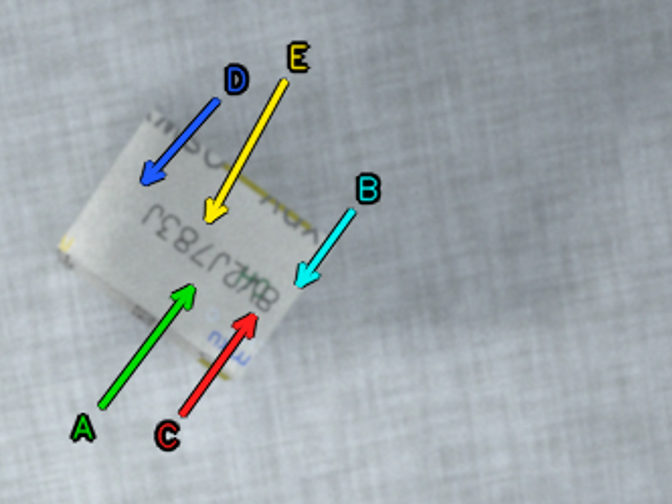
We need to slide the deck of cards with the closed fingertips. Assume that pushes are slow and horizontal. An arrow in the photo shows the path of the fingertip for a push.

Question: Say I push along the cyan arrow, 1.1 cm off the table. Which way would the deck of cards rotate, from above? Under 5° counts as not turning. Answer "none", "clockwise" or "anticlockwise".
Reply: clockwise
